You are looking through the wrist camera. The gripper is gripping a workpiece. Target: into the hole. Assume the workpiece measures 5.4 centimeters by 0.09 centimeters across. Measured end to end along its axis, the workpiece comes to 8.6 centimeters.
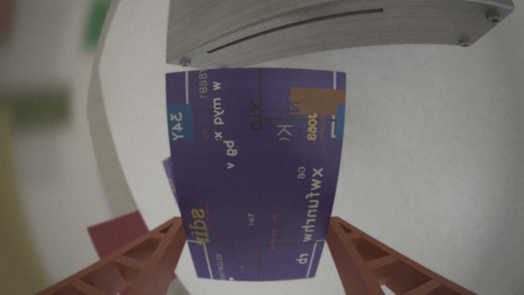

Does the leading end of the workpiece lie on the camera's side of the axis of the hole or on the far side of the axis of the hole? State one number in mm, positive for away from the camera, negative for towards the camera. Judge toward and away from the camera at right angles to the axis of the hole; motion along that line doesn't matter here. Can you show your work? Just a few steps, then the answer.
Tip at (255, 67), hole at (278, 28)
Gap along the axis ≈ 9.7 mm
Pushed straight in, it lands at (253, 36)
Its miss has a component of 6.3 px away from the camera
Scale that way ≈ 1.47 px/mm
Offset = 6.3 / 1.47 = 4.3 mm
Answer: +4.3

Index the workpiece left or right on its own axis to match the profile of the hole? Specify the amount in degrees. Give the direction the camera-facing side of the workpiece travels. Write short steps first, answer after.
Across its tip, its midline runs from (170, 72) to (341, 72)
Matched to the hole, that would run from (196, 75) to (350, 64)
So it's rolled about 33° right
Answer: left, 33 degrees

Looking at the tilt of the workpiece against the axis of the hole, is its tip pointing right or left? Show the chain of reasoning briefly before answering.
Tip at (255, 67)
50 mm back along its center line: (256, 222)
If it were straight, that would be at (265, 232)
The difference has a component of 10.3 px left
At about 2.99 px/mm, that's 10.3 / 2.99 = 3.4 mm
Its back end leans asin(3.4 / 50) = 4° that way, so its tip points right
Answer: right

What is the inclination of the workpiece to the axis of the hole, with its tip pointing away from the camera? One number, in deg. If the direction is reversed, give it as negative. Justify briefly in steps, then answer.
If it were straight, the workpiece would be seen about 75° from end-on
It's seen about 82° from end-on
Its back end leans 82 - 75 = 7° away from the camera, so its tip points towards the camera
Answer: -7
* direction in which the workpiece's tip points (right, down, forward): [0.00, -0.97, -0.23]
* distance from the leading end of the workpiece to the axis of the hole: 8.4 mm
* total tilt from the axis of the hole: 8 degrees
